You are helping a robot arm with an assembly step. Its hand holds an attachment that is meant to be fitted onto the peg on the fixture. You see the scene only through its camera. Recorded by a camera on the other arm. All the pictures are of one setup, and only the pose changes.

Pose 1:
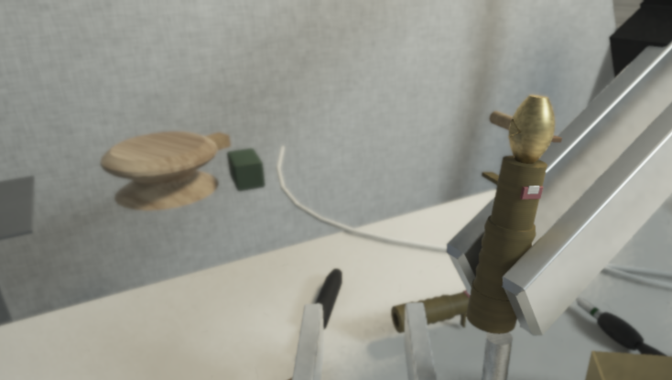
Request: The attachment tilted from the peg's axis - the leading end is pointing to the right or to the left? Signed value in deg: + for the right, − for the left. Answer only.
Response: -5

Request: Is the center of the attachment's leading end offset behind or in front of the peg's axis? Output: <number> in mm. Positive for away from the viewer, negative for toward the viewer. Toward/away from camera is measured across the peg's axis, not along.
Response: -4

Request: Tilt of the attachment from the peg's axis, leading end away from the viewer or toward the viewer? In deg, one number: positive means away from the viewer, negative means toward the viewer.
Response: -7
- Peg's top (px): (499, 336)
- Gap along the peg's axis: 8 mm

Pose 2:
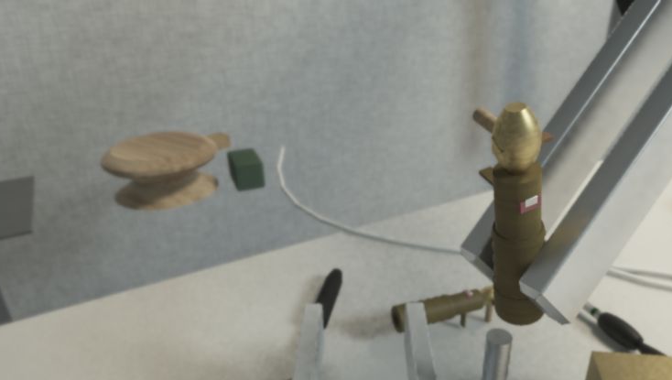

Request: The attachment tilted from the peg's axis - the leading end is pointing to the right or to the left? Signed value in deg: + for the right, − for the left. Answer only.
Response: 6

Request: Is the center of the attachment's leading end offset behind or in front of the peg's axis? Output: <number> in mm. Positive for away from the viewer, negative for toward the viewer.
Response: -1

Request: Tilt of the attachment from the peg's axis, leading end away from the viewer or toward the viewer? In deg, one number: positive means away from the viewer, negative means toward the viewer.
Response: 13
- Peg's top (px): (499, 336)
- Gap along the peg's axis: 10 mm

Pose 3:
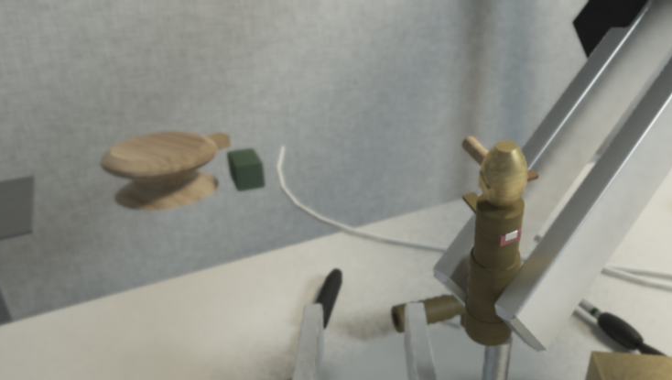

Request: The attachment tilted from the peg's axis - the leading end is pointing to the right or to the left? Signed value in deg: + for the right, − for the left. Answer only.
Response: 0

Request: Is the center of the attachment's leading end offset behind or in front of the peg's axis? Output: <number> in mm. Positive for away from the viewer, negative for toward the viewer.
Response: -2

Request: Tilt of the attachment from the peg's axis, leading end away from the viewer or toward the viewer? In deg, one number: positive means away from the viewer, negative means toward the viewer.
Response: 14
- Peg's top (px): (499, 336)
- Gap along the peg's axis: 4 mm

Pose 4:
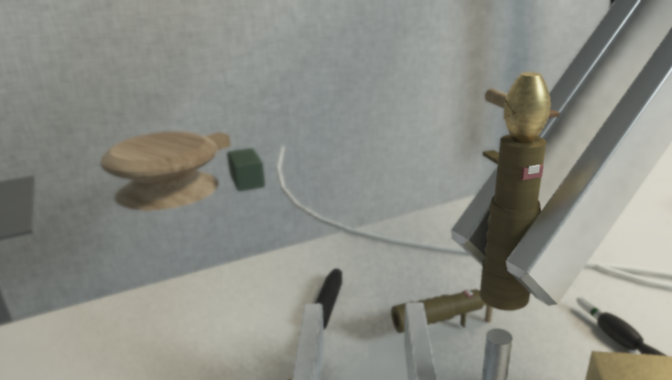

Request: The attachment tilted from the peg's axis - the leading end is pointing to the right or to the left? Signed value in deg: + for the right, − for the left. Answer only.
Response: 0

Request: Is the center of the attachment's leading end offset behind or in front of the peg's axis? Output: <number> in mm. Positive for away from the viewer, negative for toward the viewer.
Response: 0

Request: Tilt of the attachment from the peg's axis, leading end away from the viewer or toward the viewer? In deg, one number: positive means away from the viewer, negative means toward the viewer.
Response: 0
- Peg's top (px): (499, 336)
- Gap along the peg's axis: 12 mm

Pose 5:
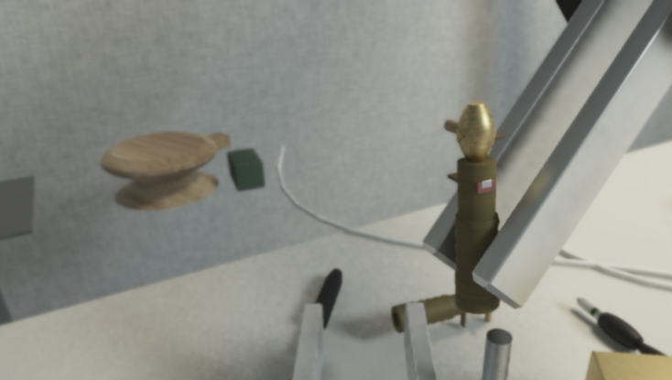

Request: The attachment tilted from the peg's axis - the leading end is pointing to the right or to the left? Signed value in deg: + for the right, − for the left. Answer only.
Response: 5

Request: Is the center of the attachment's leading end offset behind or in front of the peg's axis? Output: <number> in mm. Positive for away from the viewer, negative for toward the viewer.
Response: 8

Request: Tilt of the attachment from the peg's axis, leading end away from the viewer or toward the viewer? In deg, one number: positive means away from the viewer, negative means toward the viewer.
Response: -5
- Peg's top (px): (499, 336)
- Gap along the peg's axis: 3 mm

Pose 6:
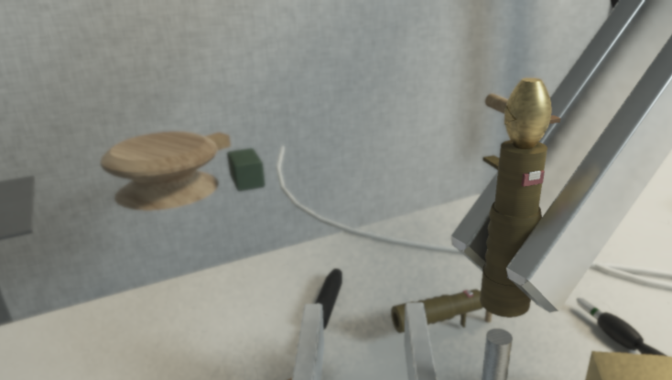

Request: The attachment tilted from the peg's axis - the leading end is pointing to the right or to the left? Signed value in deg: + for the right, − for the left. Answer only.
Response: 0

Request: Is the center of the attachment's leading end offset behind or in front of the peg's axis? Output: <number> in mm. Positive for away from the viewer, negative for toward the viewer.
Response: -1

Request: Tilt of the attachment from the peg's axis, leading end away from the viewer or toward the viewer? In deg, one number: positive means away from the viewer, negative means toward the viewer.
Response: 0
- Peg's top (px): (499, 336)
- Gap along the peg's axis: 11 mm

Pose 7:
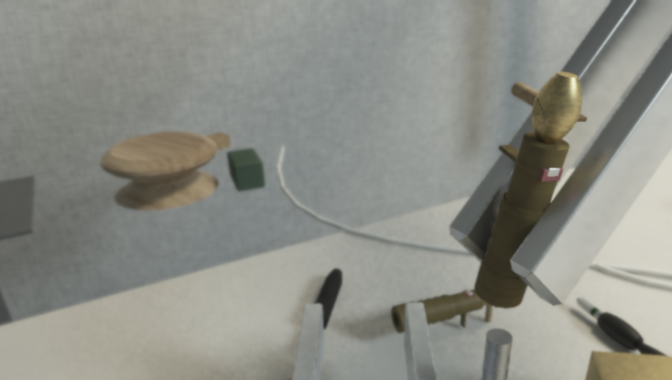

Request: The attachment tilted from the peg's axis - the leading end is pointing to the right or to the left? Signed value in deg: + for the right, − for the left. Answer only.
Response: -9

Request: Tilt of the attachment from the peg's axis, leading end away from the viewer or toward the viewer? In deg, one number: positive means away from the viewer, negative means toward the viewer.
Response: 1
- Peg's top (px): (499, 336)
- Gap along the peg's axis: 13 mm

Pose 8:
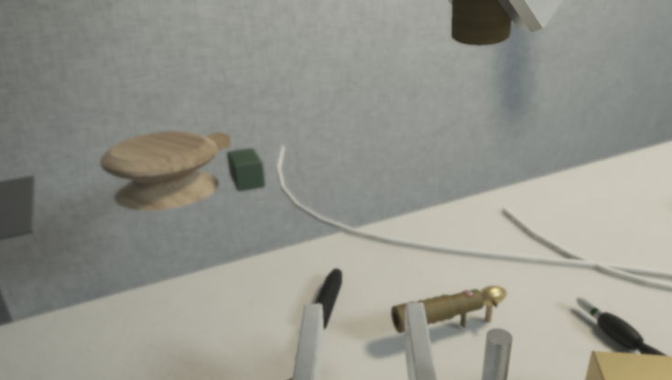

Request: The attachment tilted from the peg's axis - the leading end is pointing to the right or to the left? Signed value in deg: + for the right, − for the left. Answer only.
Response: 0

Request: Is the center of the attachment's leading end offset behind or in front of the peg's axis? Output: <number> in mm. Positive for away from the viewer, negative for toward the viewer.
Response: 4

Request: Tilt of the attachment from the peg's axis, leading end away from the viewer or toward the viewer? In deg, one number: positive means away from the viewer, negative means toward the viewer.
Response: 11
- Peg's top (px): (499, 336)
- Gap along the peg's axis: 68 mm
